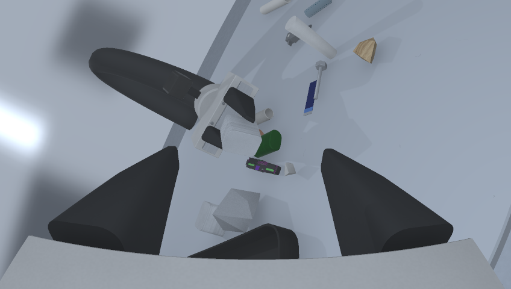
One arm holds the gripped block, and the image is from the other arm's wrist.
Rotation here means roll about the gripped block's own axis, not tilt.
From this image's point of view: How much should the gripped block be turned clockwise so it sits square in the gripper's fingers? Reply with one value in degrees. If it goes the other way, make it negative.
14.4
